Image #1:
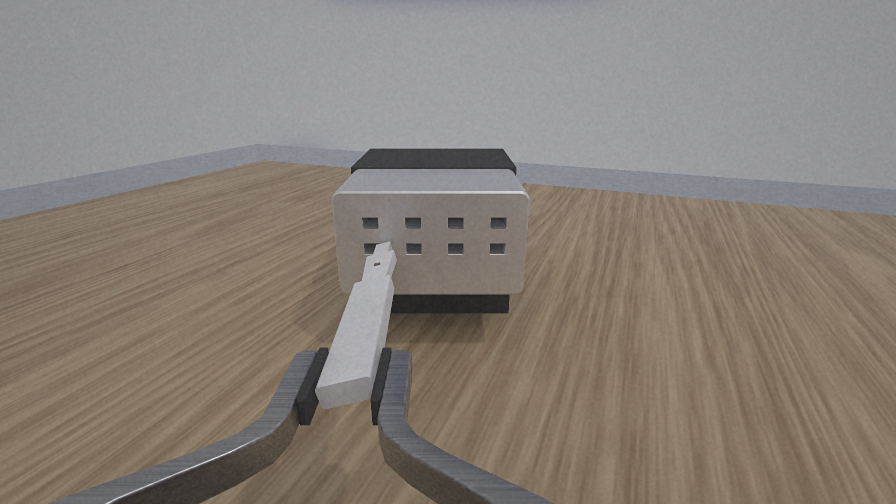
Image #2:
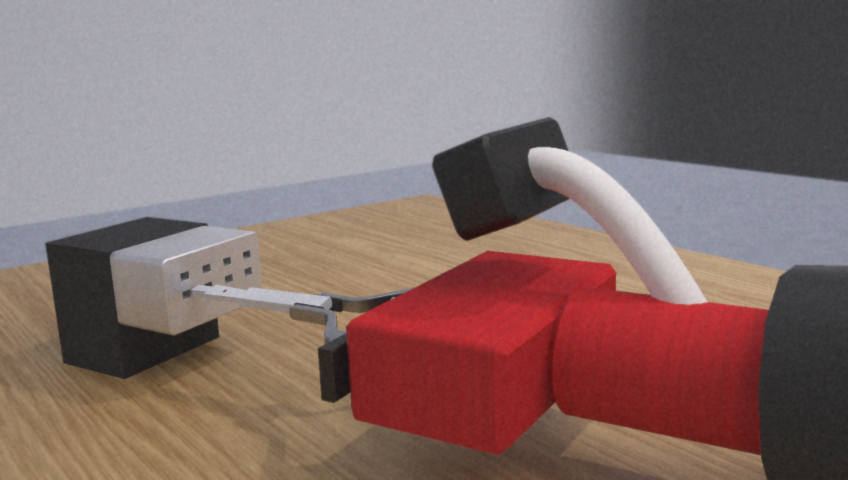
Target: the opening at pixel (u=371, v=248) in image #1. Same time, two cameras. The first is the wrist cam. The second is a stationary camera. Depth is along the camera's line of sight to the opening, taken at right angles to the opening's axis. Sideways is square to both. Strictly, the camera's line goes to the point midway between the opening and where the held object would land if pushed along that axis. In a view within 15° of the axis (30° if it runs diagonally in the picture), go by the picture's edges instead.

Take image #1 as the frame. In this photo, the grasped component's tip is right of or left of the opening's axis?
Right
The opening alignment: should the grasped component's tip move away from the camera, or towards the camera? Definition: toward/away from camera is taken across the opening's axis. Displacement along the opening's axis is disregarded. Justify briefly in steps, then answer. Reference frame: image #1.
Image #1: leading end at [384, 247], opening at [371, 248]
Image #2: leading end at [195, 290], opening at [186, 294]
Let g be the gap along the axis, d the offset away from image #1's camera, and s the offset to the right in image #1
s ≈ 3.4 mm
In image #1 it looks -1.9 mm out along the axis: 0.39 g + 0.92 d - 0.03 s = -1.9
In image #2 it looks 3.2 mm out along the axis: 0.7 g + 0.01 d + 0.72 s = 3.2
Solving: g = 1.1 mm, d = -2.4 mm
Final answer: Away
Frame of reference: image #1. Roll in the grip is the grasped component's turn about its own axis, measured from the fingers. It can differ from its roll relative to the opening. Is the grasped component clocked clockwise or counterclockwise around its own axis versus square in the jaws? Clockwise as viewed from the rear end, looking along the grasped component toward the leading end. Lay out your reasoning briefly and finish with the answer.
Across its leading end, its midline runs from [377, 249] to [391, 245]
Square in the fingers, that would run from [377, 247] to [391, 247]
So it's rolled about 14° counterclockwise
Final answer: Counterclockwise
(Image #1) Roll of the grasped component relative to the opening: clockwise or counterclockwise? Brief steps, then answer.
Across its leading end, its midline runs from [377, 249] to [391, 245]
Matched to the opening, that would run from [377, 247] to [391, 247]
So it's rolled about 14° counterclockwise
Final answer: Counterclockwise
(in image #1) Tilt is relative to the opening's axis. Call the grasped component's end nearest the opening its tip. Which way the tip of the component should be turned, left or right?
It should be turned to the right.
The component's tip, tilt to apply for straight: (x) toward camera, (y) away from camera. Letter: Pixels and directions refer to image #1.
x
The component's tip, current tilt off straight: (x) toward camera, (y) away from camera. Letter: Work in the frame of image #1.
y
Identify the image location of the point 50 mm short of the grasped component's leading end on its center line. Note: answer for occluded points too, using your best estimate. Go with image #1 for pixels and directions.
[362, 332]
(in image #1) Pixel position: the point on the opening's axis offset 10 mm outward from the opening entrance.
[366, 261]
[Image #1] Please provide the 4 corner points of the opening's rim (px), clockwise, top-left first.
[363, 243], [379, 243], [379, 254], [364, 254]
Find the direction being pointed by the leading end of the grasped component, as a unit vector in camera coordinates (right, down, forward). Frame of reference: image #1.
[-0.04, -0.35, 0.94]
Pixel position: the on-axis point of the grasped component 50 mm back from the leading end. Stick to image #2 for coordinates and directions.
[286, 301]
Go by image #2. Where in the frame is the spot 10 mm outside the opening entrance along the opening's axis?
[203, 297]
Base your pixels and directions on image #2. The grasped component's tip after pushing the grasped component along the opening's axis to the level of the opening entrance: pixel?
[193, 290]
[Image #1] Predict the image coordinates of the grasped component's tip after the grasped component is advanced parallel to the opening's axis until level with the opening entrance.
[385, 246]
